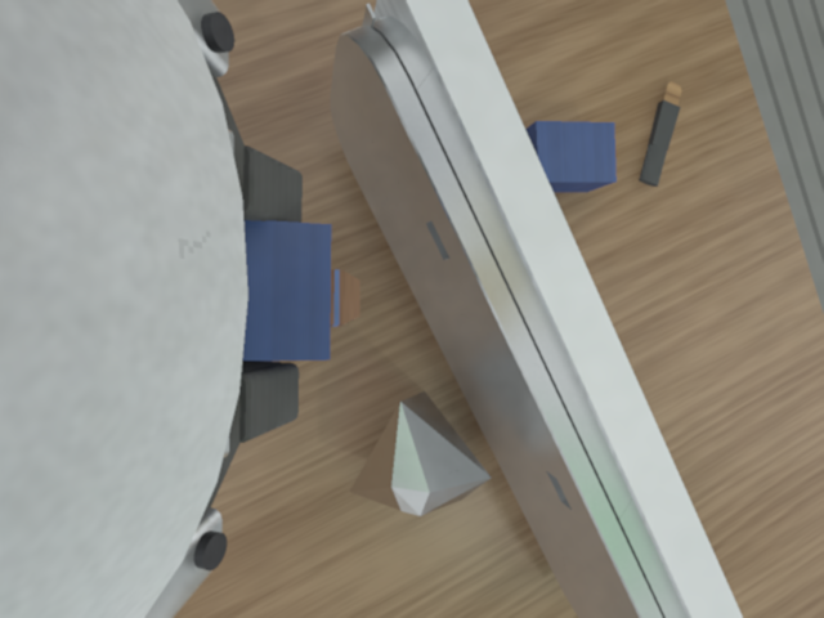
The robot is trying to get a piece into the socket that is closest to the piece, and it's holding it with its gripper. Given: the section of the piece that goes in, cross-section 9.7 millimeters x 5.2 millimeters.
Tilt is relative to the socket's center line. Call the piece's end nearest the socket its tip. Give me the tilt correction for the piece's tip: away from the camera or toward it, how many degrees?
Toward the camera, 3°

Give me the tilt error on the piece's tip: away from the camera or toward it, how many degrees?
Away from the camera, 3°

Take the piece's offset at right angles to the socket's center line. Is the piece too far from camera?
No

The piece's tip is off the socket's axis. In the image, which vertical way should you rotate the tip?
Up

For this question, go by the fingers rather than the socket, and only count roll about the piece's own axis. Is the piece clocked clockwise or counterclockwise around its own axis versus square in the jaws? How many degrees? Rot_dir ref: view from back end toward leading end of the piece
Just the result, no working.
counterclockwise, 8°

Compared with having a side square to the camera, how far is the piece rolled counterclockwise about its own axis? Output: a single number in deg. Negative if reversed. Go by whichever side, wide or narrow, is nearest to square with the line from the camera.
8
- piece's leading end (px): (358, 299)
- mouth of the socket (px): (437, 240)
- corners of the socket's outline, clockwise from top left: (425, 223), (431, 220), (450, 258), (443, 260)
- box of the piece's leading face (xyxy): [357, 280, 360, 318]
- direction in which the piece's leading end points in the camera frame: [0.97, 0.02, 0.24]
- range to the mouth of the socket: 11.6 cm
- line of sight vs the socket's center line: 74°
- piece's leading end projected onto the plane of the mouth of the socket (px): (475, 239)
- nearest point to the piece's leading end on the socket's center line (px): (343, 288)
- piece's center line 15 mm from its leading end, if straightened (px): (284, 337)
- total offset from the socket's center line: 23.5 mm
